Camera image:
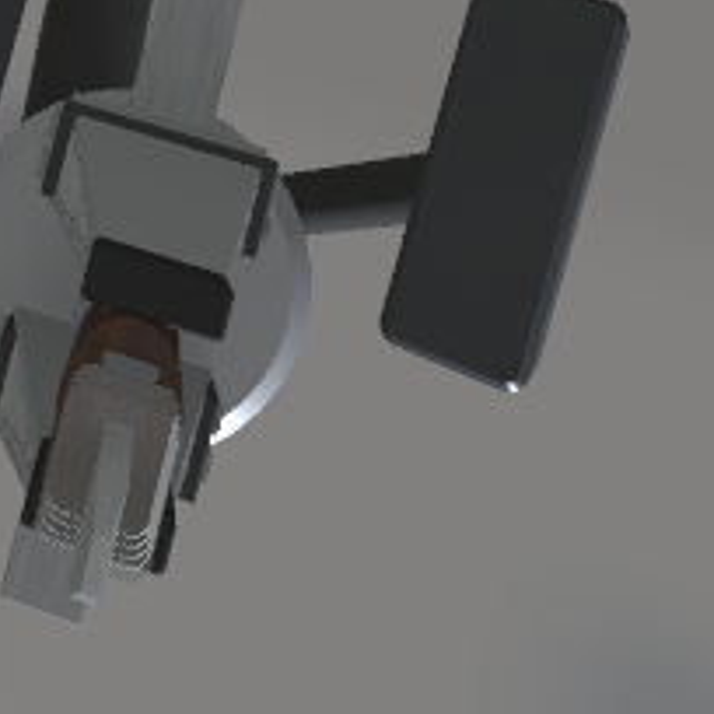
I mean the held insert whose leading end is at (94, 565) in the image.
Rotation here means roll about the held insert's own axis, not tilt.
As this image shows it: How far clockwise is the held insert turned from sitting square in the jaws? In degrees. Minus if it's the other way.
-0.6
